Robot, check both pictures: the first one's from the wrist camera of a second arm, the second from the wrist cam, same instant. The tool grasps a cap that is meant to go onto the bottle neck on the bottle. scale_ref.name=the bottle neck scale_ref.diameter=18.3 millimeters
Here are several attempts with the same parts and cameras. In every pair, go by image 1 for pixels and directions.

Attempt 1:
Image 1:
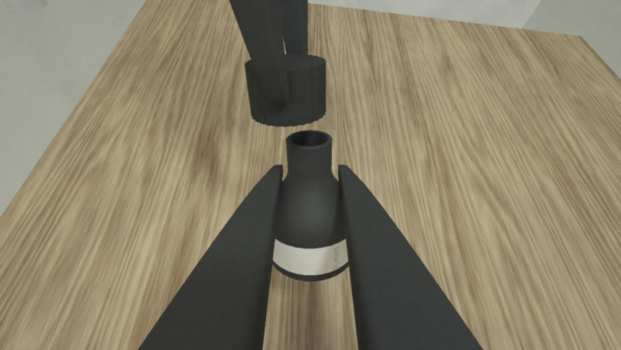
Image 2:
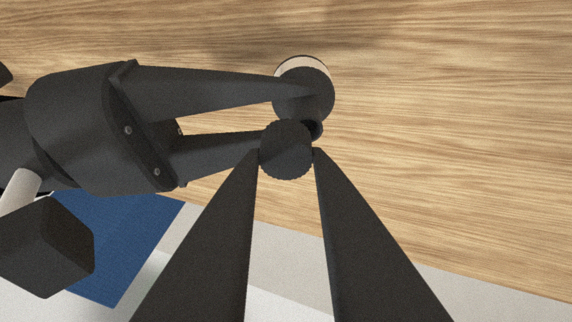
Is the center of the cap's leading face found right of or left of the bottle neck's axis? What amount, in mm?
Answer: 7.1 mm left

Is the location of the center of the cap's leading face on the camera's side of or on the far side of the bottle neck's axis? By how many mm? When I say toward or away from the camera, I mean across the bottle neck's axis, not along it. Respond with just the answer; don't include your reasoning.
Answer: 10.2 mm to the camera's side
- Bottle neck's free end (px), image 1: (309, 138)
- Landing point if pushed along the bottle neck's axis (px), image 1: (290, 150)
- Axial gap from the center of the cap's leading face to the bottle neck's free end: 14.1 mm

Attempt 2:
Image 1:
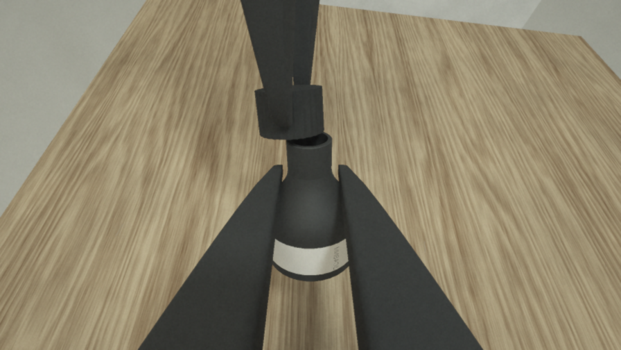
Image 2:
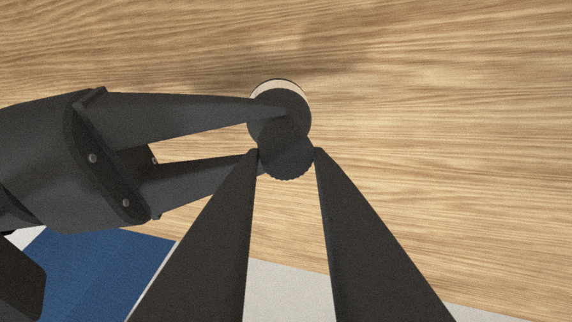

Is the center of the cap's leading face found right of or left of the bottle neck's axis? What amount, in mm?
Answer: 6.6 mm left

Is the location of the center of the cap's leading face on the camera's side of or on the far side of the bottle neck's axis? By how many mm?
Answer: 2.0 mm to the far side
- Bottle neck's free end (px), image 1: (309, 138)
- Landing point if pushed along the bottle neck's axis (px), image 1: (292, 136)
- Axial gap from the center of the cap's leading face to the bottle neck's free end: 2.2 mm

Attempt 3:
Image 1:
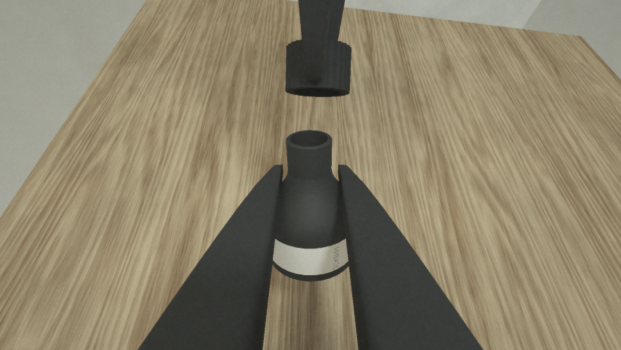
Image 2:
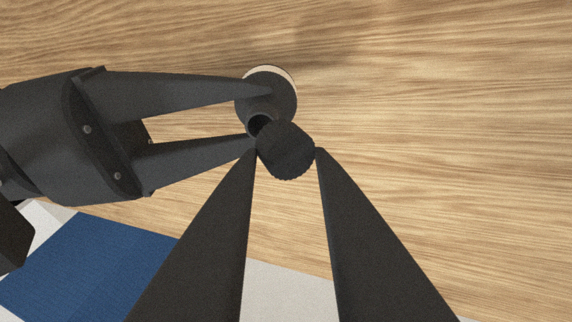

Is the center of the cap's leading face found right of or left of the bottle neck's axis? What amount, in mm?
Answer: 3.6 mm right

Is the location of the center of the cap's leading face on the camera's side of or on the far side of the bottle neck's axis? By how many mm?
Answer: 9.7 mm to the far side
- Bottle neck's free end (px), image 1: (309, 138)
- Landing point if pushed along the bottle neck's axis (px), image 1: (317, 129)
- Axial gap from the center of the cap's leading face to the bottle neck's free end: 15.3 mm
